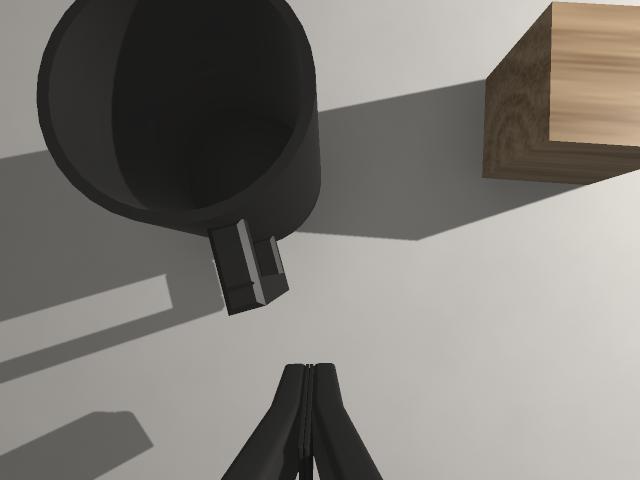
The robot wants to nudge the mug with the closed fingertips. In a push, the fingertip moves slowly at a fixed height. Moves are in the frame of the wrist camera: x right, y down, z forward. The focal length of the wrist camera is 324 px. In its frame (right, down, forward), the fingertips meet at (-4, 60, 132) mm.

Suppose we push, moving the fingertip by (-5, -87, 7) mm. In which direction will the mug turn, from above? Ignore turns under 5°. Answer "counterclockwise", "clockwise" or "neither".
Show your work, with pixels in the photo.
The push goes from (310, 388) to (299, 177).
In the photo, it goes mostly up.
The center of mass is at (235, 165). Projected to the push's height, it's at (231, 160).
The push's line passes right of the center of mass.
Pushing up, right of the center of mass, turns it counterclockwise.
Answer: counterclockwise

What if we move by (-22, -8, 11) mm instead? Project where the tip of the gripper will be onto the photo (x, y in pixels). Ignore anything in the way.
(261, 359)

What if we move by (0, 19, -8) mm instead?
(310, 446)

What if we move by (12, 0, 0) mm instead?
(339, 388)

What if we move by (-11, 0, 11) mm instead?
(287, 376)
